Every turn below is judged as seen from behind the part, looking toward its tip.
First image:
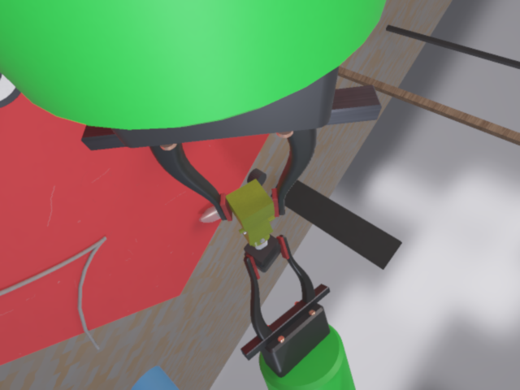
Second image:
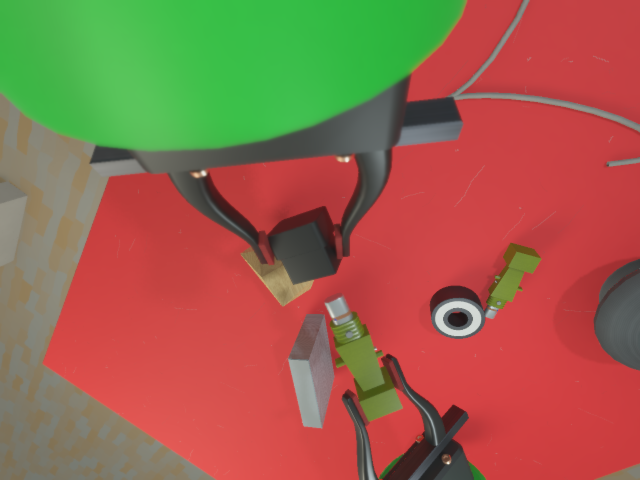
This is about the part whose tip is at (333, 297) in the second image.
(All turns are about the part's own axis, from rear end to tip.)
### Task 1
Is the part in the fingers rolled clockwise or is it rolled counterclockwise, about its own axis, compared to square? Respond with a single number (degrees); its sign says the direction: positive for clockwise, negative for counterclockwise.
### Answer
-29
